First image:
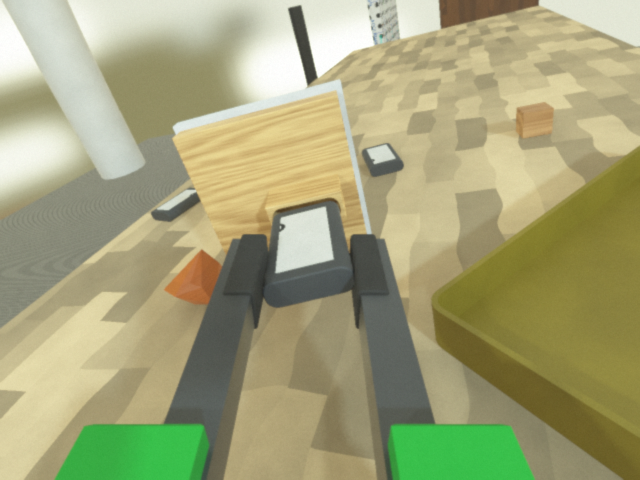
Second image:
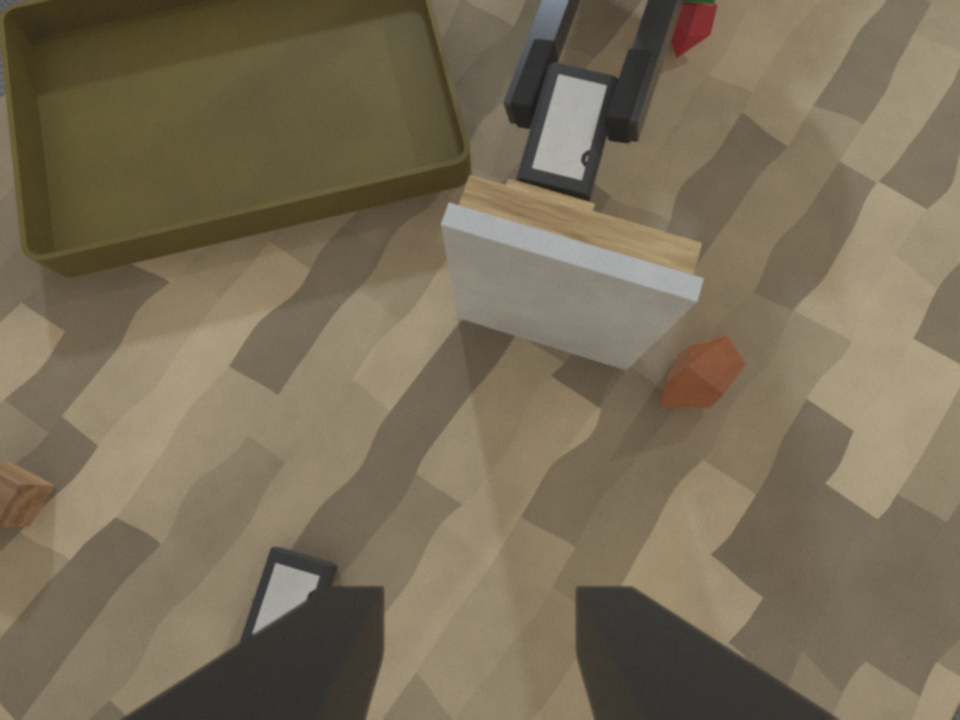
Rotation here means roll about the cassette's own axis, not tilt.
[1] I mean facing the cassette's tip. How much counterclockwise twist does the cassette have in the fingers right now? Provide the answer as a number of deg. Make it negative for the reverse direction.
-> -14

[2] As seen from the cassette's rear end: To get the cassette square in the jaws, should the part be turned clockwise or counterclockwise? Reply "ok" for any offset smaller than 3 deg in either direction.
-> clockwise

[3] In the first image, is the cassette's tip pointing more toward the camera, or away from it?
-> away

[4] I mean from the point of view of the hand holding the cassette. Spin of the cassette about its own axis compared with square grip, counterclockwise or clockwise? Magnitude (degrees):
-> counterclockwise, 14 deg
